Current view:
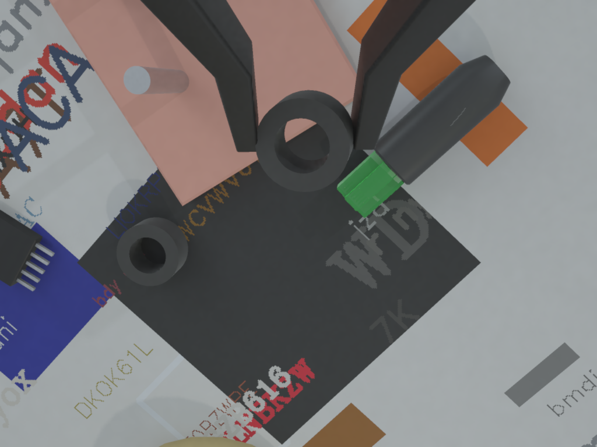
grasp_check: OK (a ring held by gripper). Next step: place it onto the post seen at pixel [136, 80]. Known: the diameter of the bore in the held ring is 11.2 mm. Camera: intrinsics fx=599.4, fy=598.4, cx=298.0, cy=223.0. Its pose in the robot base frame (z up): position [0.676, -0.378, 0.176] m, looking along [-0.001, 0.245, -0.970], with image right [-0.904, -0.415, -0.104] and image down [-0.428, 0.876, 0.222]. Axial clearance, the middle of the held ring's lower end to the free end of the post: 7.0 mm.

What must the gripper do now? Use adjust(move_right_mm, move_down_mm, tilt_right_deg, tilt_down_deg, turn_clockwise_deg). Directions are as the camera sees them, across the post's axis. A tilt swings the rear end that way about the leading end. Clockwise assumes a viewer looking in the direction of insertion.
adjust(-40.2, -11.5, 5, -9, 0)

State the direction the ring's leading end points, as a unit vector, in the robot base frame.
[-0.01, -0.17, -0.98]

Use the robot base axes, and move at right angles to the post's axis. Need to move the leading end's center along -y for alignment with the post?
no

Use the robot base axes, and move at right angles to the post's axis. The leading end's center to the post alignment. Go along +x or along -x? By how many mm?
41.3 mm +x

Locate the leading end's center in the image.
(310, 134)

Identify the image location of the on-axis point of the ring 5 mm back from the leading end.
(306, 140)

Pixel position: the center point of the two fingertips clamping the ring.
(305, 132)

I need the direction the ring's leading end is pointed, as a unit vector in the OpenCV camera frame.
[0.18, -0.37, 0.91]

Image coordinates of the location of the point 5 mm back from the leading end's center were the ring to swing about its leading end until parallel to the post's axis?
(308, 136)

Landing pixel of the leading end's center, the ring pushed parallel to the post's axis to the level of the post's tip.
(312, 132)

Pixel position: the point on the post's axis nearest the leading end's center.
(125, 79)
